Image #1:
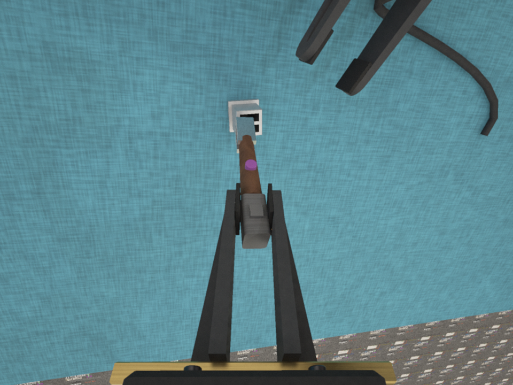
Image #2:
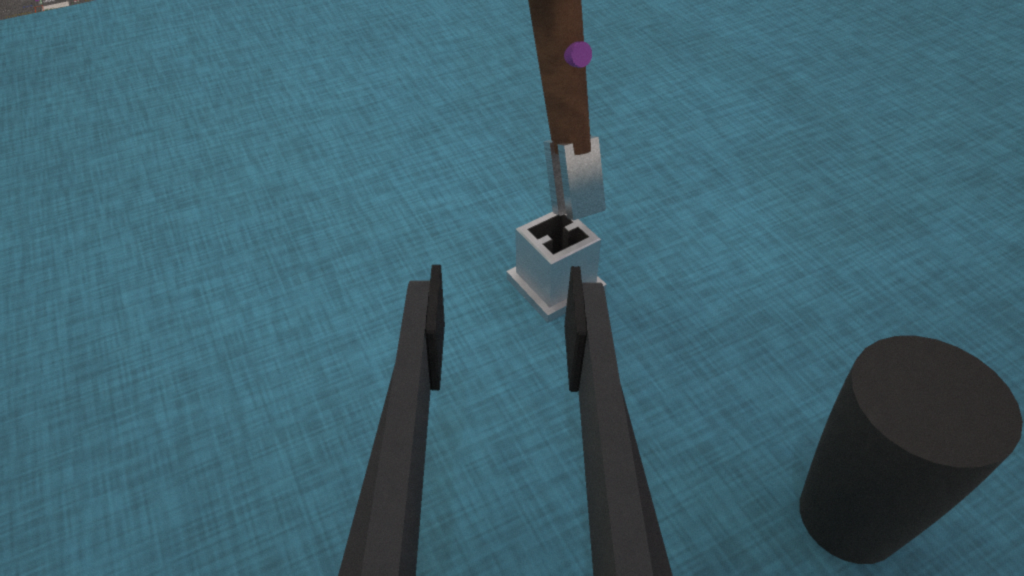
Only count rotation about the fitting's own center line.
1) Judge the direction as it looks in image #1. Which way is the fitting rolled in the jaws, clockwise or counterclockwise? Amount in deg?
6° clockwise
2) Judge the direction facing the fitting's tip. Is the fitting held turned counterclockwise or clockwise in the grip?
counterclockwise
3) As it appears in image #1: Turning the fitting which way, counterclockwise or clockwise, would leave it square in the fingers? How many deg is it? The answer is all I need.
6° counterclockwise
